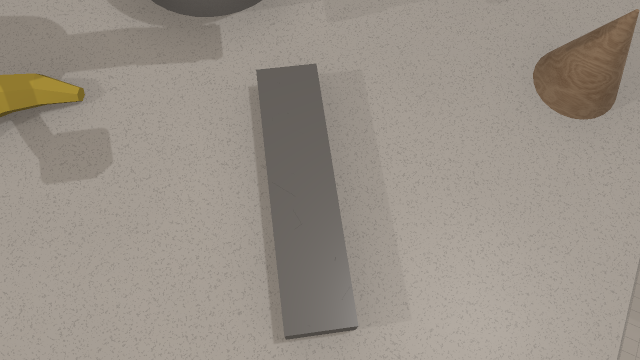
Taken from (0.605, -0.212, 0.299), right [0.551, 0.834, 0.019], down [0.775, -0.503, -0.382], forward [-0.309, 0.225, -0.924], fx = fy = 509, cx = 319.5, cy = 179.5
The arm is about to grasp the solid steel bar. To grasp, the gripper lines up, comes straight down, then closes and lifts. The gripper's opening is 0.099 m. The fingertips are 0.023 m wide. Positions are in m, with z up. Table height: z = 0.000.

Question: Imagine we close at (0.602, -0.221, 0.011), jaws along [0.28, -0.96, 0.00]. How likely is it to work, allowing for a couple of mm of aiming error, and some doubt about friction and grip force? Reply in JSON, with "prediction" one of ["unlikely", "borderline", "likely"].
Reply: {"prediction": "unlikely"}
